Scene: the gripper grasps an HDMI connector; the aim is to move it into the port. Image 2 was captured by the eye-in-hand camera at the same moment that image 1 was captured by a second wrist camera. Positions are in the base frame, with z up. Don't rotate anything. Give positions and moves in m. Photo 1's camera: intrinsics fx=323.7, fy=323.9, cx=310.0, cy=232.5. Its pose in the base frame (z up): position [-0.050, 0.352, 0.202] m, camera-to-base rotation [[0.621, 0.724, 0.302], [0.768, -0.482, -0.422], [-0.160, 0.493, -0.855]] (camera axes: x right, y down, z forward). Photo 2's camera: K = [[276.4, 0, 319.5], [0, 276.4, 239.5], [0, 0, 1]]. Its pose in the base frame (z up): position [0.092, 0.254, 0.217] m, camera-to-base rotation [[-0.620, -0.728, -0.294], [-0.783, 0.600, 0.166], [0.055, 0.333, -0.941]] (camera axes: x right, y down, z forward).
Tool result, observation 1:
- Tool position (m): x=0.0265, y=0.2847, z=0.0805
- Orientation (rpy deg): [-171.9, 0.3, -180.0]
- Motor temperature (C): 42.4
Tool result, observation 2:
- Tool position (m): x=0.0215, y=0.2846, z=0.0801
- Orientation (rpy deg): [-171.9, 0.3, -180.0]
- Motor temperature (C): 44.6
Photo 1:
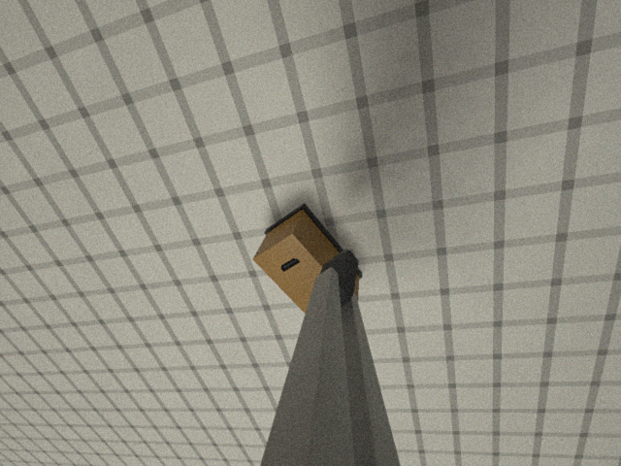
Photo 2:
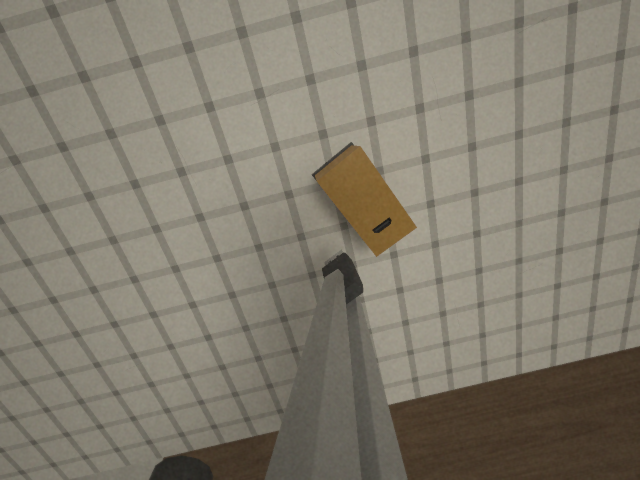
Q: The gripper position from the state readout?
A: x=0.0215, y=0.2846, z=0.0801
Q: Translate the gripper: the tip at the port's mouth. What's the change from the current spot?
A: x=-0.0069, y=-0.0375, z=-0.0114
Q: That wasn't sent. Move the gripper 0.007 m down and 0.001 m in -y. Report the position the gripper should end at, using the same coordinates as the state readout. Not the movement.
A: x=0.0215, y=0.2836, z=0.0731
